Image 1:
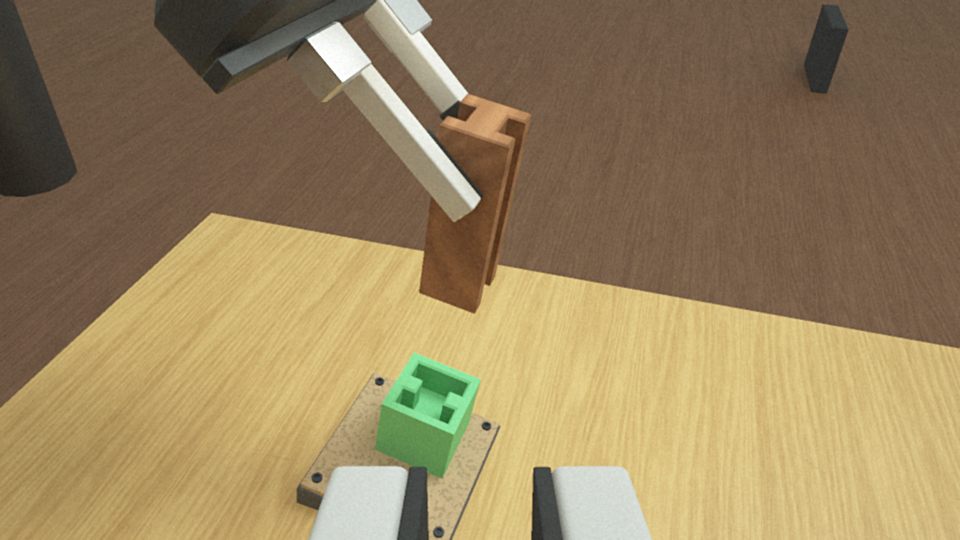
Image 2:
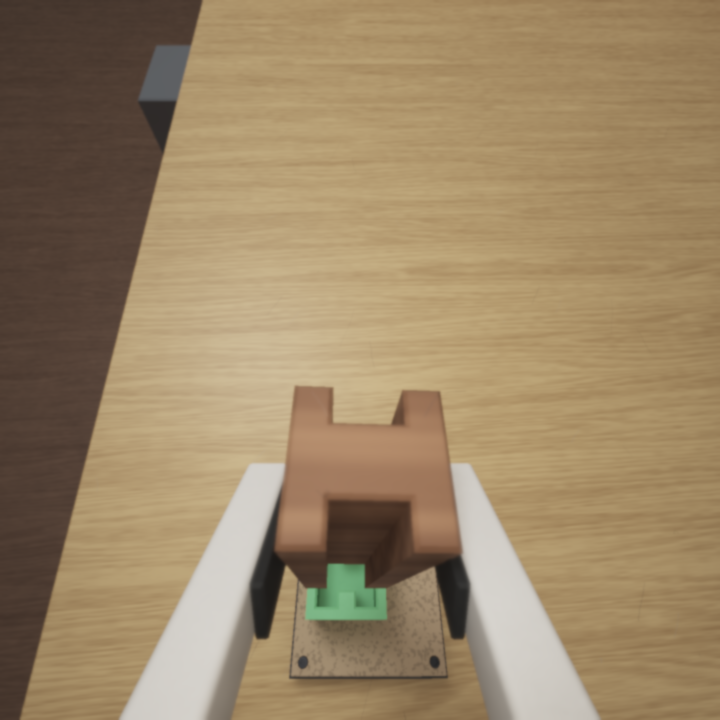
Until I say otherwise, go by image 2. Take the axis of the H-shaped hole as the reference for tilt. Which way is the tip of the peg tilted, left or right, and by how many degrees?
Left, 2.4 degrees
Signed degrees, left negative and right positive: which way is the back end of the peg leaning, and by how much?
+2.4°
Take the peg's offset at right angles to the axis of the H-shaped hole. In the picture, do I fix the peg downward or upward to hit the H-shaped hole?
Fix it downward in the picture.
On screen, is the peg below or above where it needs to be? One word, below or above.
above
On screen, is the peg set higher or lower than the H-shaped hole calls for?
higher
